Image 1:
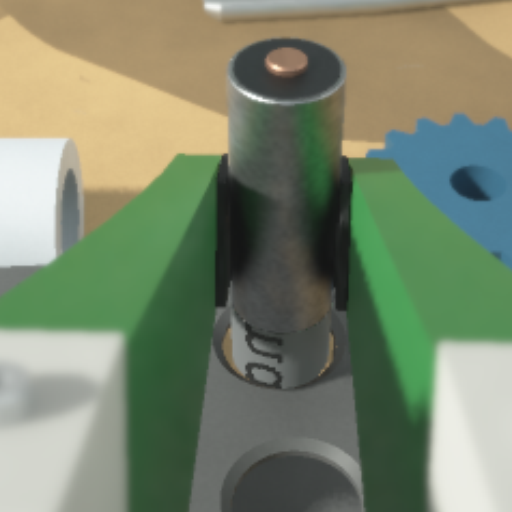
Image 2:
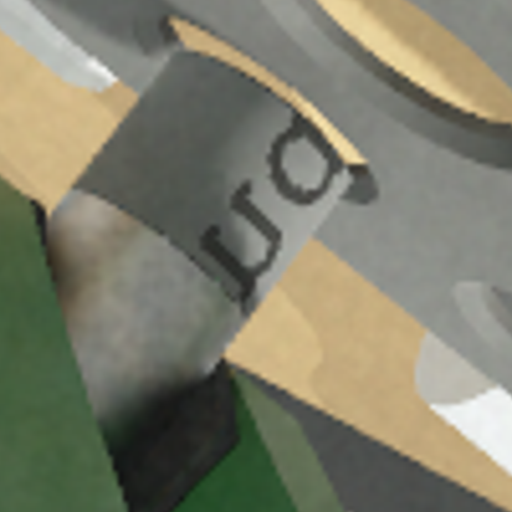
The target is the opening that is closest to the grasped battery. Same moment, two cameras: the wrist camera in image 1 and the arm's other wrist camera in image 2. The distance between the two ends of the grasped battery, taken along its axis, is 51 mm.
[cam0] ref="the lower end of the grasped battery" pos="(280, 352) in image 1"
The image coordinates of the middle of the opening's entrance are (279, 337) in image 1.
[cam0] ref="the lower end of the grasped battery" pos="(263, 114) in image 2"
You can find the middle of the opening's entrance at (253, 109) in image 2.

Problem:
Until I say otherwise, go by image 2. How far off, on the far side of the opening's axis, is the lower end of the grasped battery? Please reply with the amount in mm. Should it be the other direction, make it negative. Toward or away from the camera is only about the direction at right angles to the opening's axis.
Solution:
-3.7
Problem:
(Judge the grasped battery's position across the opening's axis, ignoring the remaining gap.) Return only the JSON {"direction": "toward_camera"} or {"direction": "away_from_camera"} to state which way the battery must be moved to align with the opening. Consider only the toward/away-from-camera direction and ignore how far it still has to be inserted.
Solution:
{"direction": "away_from_camera"}
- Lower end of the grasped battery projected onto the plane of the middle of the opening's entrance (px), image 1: (280, 356)
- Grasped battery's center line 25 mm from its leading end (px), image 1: (283, 225)
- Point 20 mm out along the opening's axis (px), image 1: (281, 238)
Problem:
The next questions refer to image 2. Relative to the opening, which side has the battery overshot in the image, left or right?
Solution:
Right
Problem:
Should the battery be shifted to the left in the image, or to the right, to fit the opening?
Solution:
It should be shifted to the left.
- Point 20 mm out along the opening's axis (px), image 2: (73, 347)
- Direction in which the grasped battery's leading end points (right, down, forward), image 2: [0.60, -0.77, 0.20]
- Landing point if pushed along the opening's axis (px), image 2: (270, 105)
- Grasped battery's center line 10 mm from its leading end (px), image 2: (173, 234)
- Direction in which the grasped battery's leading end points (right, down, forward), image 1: [0.00, 0.77, 0.64]
